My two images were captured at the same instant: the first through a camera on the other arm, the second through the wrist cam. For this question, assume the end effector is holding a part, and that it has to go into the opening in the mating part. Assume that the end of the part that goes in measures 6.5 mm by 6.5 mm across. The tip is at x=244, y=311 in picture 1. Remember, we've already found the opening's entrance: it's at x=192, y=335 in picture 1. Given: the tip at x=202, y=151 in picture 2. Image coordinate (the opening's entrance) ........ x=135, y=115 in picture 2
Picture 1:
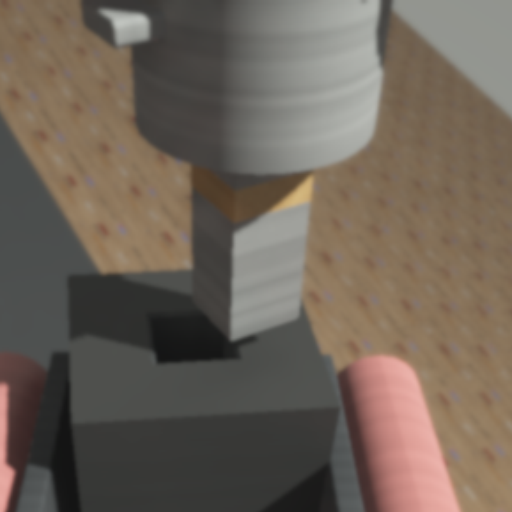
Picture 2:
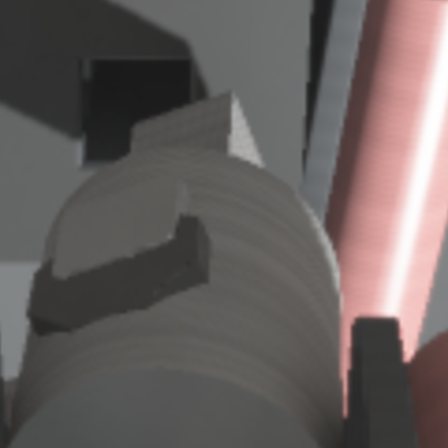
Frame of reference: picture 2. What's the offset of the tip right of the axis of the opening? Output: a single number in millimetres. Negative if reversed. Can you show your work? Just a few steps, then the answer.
Tip at x=202, y=151, opening at x=135, y=115
Gap along the axis ≈ 2.8 mm
Pushed straight in, it lands at x=203, y=129
Its miss has a component of 68.8 px right
Scale that way ≈ 15.89 px/mm
Offset = 68.8 / 15.89 = 4.3 mm
So: 4.3

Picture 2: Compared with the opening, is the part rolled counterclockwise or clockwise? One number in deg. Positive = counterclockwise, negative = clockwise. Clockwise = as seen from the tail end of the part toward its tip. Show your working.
Across its tip, its midline runs from x=154, y=167 to x=252, y=134
Matched to the opening, that would run from x=150, y=150 to x=255, y=152
So it's rolled about 22° counterclockwise
So: 22

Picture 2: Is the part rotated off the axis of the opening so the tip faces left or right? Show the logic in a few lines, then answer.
Tip at x=202, y=151
30 mm back along its center line: x=177, y=442
If it were straight, that would be at x=193, y=443
The difference has a component of 16.4 px left
At about 19.92 px/mm, that's 16.4 / 19.92 = 0.8 mm
Its tail end leans asin(0.8 / 30) = 2° that way, so its tip points right
So: right

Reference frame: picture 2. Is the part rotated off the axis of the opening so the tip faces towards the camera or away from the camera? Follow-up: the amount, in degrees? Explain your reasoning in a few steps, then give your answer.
If it were straight, the part would be seen about 28° from end-on
It's seen about 28° from end-on
Its tail end leans 28 - 28 = 0°
So: 0 deg

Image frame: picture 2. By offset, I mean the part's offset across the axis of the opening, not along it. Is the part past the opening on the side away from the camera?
Yes

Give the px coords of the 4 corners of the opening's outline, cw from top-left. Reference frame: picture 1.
x=149, y=314, x=225, y=310, x=237, y=357, x=156, y=361

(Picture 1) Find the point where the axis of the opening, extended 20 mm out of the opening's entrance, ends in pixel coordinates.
x=197, y=97

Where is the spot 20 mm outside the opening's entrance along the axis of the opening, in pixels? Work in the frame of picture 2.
x=120, y=287

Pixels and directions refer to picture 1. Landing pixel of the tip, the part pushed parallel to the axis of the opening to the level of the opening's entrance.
x=242, y=338
